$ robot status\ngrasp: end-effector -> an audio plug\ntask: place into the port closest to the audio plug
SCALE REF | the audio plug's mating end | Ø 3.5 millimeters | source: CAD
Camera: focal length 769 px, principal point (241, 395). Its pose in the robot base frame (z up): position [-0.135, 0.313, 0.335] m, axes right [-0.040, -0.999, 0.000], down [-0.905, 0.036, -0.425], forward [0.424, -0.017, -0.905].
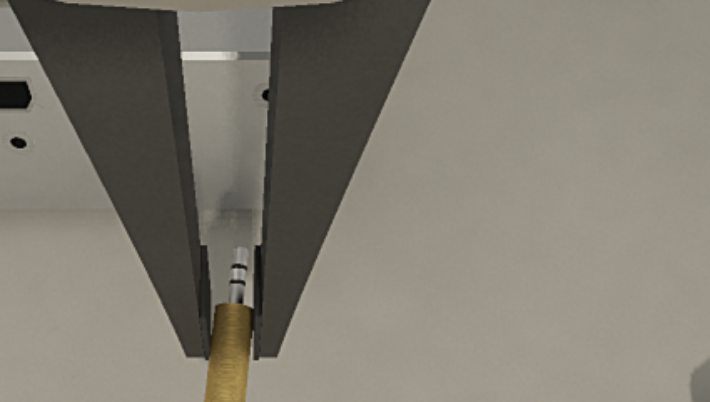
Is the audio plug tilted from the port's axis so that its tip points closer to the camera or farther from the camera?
closer

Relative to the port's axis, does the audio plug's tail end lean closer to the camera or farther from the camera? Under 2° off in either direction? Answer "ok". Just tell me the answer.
farther

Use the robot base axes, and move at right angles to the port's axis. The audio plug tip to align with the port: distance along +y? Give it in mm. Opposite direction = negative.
-6.9

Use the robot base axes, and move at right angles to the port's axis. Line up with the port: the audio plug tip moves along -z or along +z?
+z

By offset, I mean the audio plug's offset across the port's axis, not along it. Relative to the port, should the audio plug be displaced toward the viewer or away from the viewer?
Toward the viewer

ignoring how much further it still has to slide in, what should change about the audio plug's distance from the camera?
make it closer

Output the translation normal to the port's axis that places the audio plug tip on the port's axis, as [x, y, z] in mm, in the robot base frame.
[-0.3, -6.9, 3.0]

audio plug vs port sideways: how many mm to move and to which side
7.0 mm, right

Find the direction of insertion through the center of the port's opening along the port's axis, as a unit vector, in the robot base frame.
[1.00, -0.04, 0.00]

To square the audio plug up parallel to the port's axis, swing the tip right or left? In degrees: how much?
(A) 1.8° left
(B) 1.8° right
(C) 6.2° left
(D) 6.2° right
C

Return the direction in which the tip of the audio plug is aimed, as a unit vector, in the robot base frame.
[0.96, -0.14, 0.23]
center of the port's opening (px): (270, 95)
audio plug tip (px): (241, 248)
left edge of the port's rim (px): (261, 95)
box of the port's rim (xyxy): [261, 88, 278, 101]
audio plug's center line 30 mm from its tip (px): (226, 381)
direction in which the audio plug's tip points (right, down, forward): [0.10, -0.97, 0.20]
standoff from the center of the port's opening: 42.7 mm
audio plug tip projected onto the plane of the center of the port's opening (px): (241, 104)
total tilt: 14.8°
